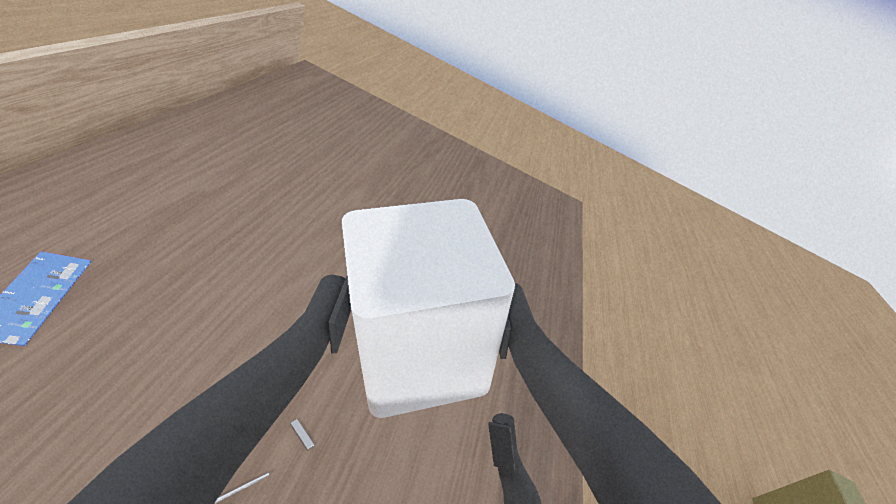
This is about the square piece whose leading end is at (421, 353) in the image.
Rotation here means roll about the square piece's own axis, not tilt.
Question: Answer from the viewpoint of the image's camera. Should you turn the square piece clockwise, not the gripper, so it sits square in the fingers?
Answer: Yes
